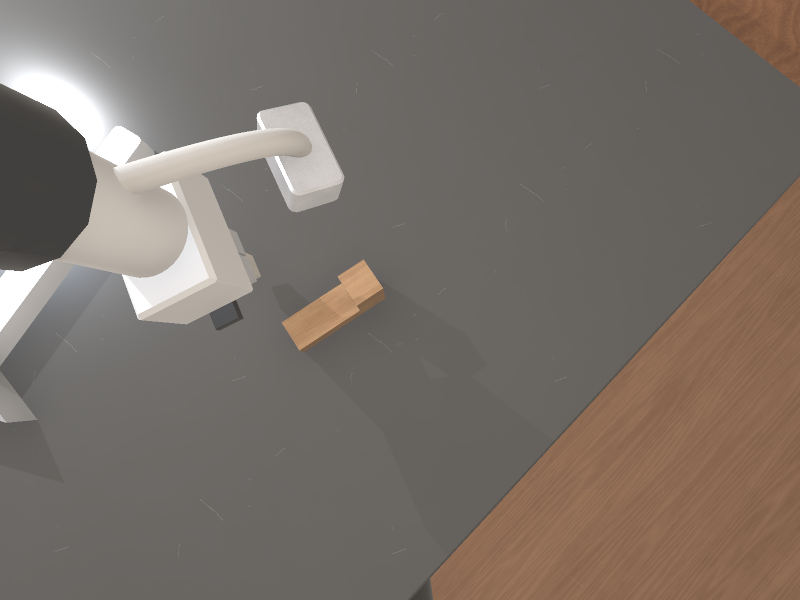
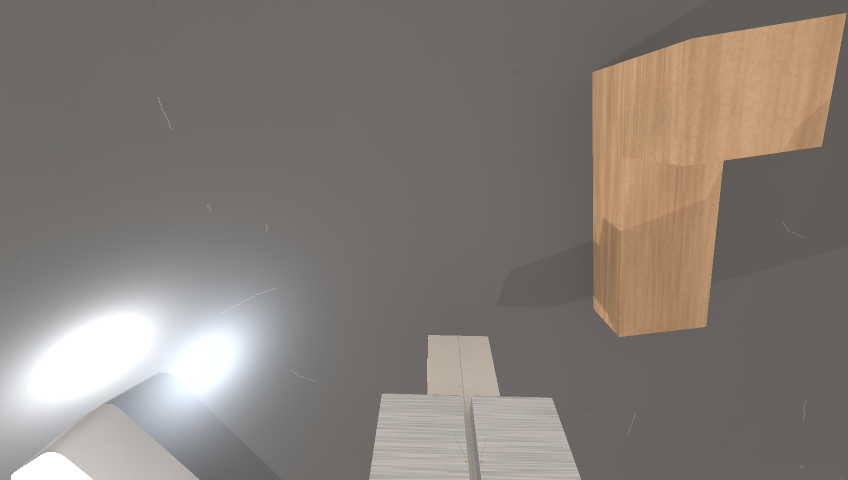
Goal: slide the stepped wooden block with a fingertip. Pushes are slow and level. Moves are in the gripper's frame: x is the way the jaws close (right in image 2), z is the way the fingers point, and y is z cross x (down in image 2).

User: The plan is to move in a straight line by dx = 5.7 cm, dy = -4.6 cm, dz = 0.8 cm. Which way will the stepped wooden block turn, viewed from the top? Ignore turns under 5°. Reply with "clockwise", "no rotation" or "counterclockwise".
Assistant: counterclockwise

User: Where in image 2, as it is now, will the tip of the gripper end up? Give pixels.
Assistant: (664, 209)

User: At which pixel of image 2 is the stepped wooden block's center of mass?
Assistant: (664, 179)

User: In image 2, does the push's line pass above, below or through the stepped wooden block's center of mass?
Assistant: Below it
